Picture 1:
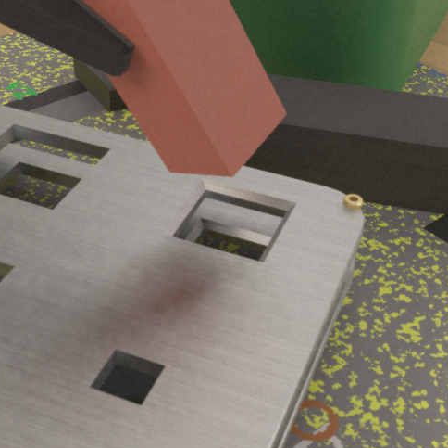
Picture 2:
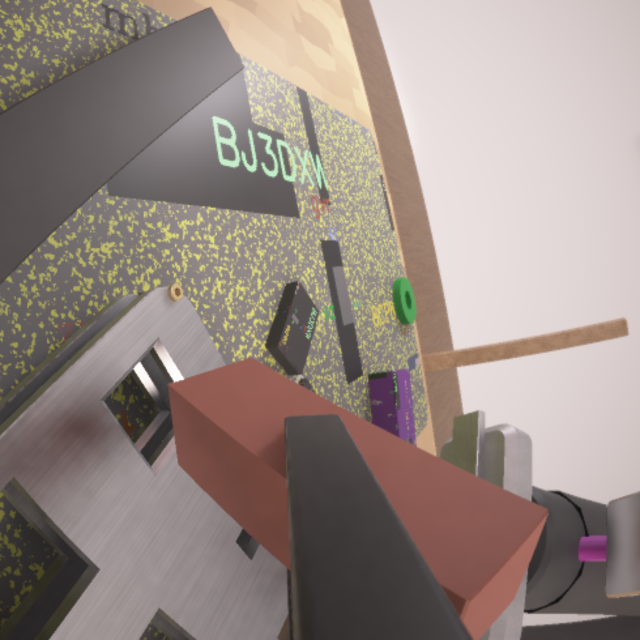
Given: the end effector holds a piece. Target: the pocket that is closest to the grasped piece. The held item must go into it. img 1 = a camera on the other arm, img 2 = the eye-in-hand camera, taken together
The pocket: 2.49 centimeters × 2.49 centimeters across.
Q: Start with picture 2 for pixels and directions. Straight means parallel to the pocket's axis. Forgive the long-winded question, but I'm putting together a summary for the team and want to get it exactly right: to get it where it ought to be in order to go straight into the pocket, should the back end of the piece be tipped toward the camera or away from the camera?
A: Away
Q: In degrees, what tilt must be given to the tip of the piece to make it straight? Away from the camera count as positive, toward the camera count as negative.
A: -16.4°
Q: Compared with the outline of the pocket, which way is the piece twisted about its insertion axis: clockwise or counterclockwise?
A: It's twisted clockwise.
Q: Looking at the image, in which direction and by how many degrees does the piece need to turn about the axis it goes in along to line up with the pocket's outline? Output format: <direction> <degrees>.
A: counterclockwise 18.8
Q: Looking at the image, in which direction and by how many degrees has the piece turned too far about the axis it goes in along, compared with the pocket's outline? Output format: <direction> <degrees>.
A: clockwise 18.8
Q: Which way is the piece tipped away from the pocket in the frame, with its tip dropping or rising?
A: rising
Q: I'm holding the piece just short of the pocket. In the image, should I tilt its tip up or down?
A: Down
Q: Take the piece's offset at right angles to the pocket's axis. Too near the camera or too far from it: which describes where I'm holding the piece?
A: Too near the camera.
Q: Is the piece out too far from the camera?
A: No
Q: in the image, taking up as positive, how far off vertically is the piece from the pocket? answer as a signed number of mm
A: -2 mm
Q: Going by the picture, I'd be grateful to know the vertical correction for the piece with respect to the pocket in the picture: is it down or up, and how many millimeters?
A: Up, 2 mm
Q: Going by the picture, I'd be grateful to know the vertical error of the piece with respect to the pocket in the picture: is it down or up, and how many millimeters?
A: Down, 2 mm
